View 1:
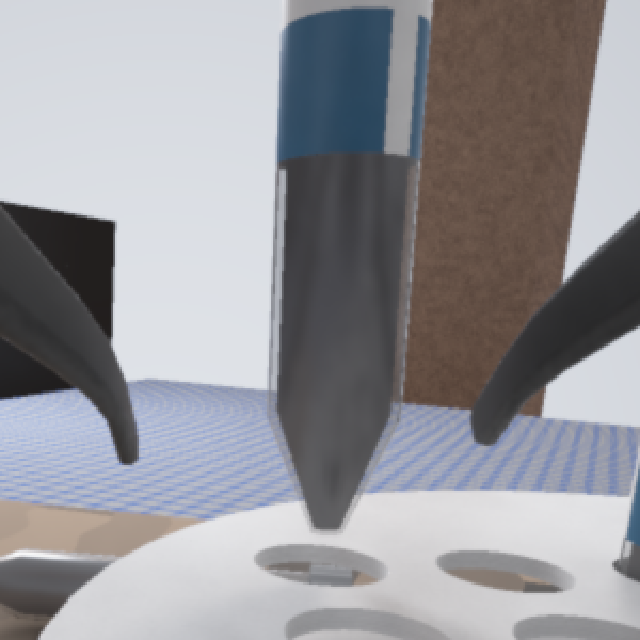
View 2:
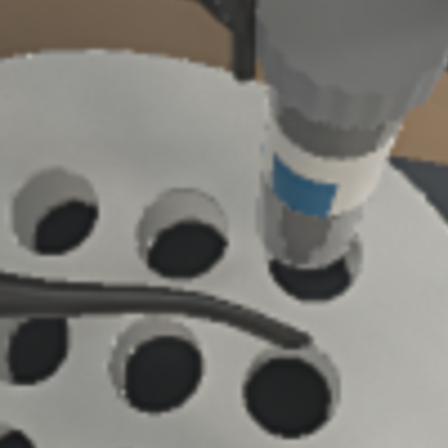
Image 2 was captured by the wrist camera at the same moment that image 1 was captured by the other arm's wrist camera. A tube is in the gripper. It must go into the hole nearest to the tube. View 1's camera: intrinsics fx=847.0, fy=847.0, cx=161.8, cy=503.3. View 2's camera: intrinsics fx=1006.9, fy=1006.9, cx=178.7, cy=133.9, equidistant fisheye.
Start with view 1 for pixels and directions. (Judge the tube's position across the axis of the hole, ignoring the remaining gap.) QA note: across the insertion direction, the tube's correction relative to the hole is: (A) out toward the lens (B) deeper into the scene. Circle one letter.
B
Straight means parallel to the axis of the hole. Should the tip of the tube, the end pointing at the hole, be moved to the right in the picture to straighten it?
No
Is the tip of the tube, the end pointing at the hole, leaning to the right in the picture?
Yes
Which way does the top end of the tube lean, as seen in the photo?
Left
